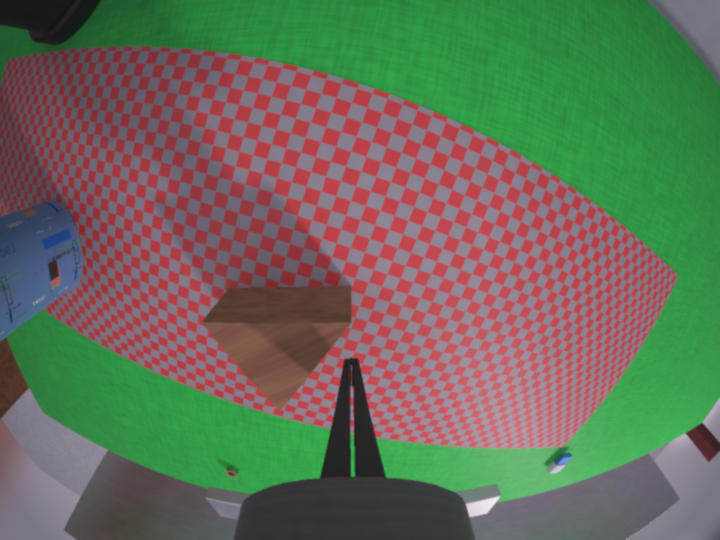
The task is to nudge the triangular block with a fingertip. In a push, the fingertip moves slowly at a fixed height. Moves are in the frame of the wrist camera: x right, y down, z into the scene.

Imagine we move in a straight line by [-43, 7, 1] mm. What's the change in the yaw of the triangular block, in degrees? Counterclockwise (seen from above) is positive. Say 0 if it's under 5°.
-24

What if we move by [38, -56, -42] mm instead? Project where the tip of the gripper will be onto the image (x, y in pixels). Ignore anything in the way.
[434, 267]

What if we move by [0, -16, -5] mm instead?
[351, 337]
